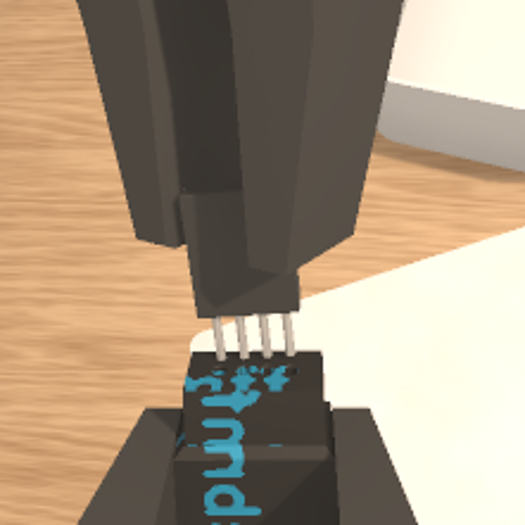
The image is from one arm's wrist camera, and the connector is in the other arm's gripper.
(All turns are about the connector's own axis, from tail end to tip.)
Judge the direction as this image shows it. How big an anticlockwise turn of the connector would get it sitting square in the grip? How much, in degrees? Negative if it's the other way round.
-30

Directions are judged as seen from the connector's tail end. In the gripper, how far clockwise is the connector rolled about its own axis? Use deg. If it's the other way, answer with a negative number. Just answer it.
-30
